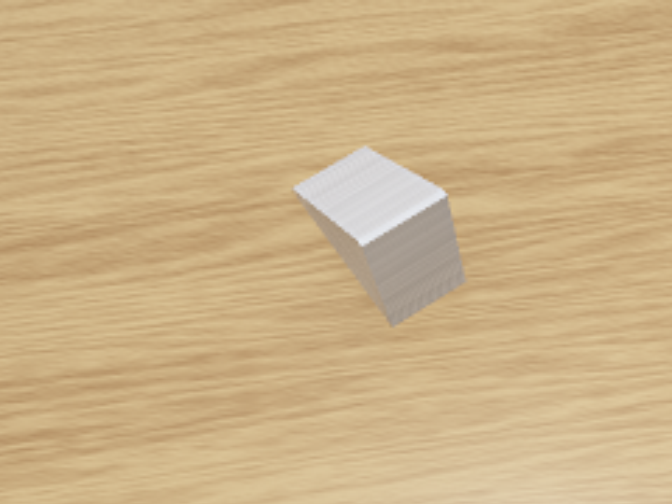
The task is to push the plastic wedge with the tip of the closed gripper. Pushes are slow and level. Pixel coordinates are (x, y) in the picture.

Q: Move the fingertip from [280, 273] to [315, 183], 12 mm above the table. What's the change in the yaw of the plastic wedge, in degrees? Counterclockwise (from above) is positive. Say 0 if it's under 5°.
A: -15
